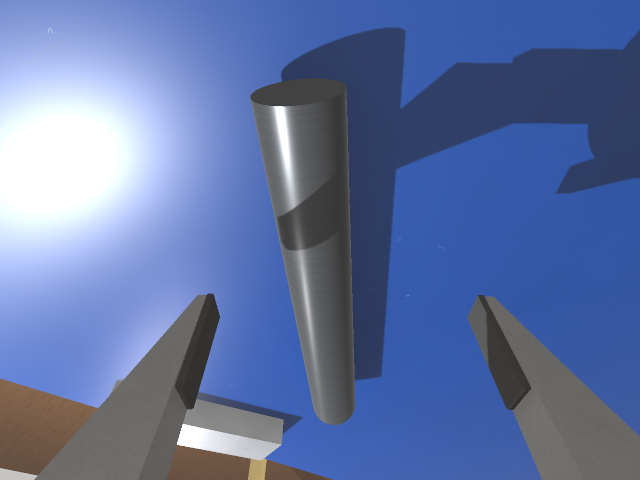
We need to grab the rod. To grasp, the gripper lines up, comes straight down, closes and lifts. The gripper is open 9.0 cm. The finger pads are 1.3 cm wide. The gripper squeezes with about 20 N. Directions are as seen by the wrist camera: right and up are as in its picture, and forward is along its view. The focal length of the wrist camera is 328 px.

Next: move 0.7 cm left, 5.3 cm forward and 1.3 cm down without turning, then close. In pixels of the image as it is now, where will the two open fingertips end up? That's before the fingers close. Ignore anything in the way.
(235, 309) and (410, 310)

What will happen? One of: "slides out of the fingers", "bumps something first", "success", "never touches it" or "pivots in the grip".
success
